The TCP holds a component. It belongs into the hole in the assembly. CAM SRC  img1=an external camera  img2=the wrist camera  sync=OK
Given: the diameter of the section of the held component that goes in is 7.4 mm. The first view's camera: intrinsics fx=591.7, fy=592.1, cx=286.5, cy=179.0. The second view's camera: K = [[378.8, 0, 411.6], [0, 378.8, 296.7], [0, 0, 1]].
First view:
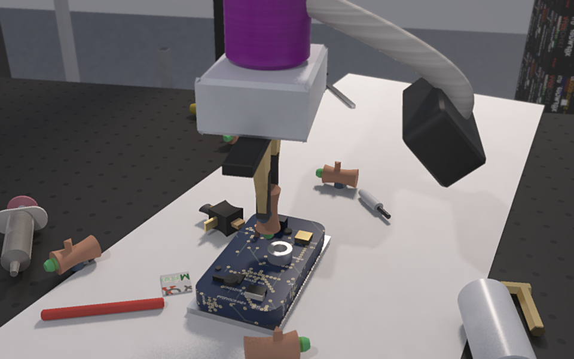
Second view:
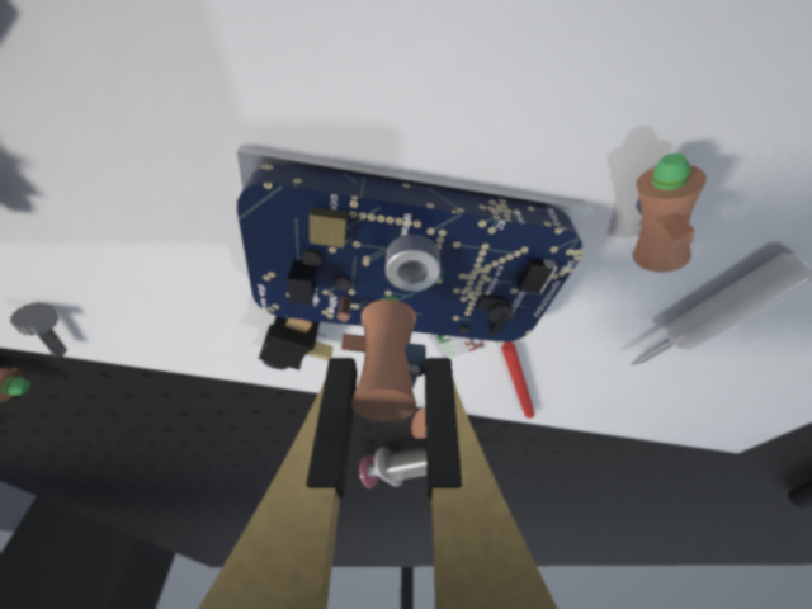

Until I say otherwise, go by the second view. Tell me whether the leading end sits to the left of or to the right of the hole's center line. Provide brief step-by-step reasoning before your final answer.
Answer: Leading end at x=389, y=301, hole at x=412, y=272
Gap along the axis ≈ 2.8 mm
Pushed straight in, it lands at x=390, y=294
Its miss has a component of 22.0 px to the left
Scale that way ≈ 3.63 px/mm
Offset = 22.0 / 3.63 = 6.1 mm
So: Left

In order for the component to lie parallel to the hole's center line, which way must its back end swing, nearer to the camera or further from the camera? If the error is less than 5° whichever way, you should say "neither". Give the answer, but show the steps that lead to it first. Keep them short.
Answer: If it were straight, the component would be seen about 47° from end-on
It's seen about 47° from end-on
Its back end leans 47 - 47 = 0°
So: neither

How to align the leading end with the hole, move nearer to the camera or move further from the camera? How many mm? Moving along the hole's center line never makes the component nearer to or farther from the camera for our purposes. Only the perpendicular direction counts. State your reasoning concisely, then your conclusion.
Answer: The second view: leading end at x=389, y=301, hole at x=412, y=272
The first view: leading end at x=268, y=236, hole at x=280, y=248
Let g be the gap along the axis, d the offset away from the second view's camera, and s the offset to the right in the second view
s ≈ -6.1 mm
In the second view it looks 8.0 mm out along the axis: 0.68 g + 0.73 d + 0.03 s = 8.0
In the first view it looks -7.2 mm across the axis (right is positive): -0.98 d - 0.22 s = -7.2
Solving: g = 2.7 mm, d = 8.7 mm
So: Nearer, 8.7 mm
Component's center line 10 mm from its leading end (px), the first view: x=268, y=222
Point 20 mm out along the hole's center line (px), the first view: x=280, y=218
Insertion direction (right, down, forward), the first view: [-0.02, 0.89, 0.46]
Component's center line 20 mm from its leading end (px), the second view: x=386, y=362
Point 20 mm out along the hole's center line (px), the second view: x=413, y=331
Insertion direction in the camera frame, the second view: [0.00, -0.73, 0.69]
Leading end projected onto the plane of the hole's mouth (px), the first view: x=268, y=240
